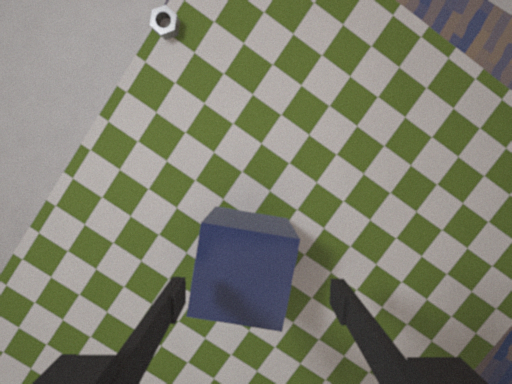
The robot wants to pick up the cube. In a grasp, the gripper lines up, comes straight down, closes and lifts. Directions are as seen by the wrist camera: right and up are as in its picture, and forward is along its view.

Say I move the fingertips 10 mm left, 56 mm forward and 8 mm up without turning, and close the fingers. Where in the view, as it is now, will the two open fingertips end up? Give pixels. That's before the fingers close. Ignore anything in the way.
(192, 251) and (296, 252)

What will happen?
It's held firmly, and lifts cleanly.
